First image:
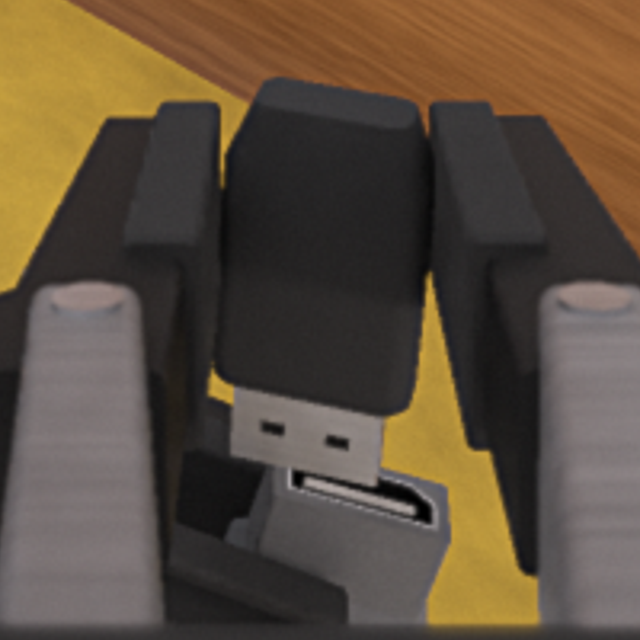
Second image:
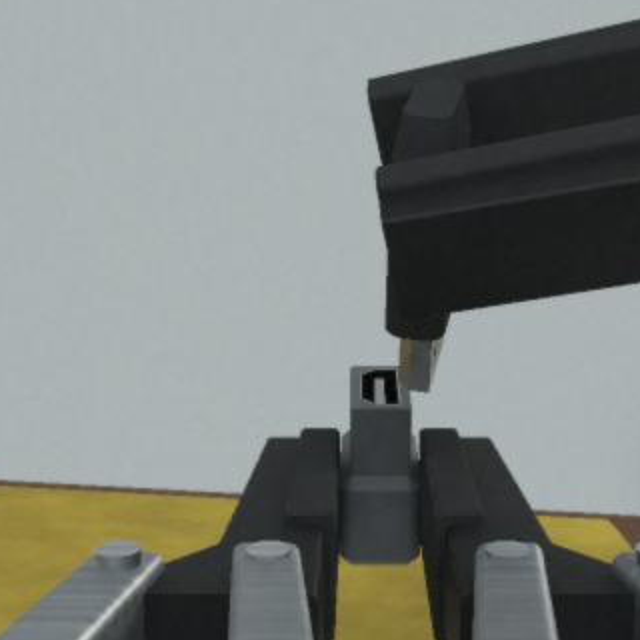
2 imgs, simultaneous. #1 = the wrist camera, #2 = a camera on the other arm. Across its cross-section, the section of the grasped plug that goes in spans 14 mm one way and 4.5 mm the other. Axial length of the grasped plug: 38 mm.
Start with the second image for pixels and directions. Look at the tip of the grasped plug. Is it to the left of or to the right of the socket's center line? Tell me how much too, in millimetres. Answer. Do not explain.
right, 5.7 mm
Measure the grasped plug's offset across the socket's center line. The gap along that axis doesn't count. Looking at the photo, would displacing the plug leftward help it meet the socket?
Yes
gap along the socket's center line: 5.9 mm
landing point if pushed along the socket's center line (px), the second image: (419,404)
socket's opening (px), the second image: (379,386)
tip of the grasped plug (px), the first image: (307,457)
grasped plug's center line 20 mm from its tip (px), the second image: (427,232)
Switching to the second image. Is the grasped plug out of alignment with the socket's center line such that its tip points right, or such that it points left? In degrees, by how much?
left, 1°
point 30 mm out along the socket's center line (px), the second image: (380,180)
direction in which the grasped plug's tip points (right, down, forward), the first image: [-0.06, 0.93, 0.35]
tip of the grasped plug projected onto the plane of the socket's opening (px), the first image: (288,506)
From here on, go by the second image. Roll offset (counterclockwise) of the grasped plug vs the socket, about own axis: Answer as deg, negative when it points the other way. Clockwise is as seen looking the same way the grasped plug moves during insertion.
-12
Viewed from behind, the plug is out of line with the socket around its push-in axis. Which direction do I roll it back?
Counterclockwise
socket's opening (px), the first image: (362,489)
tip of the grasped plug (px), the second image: (420,364)
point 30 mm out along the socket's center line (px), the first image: (460,237)
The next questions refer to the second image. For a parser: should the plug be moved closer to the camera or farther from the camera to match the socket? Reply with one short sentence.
It should be moved farther from the camera.
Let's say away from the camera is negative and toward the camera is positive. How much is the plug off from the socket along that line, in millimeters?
+7.2 mm
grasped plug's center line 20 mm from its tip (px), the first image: (322,277)
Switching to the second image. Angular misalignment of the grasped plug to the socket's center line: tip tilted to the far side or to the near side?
far side
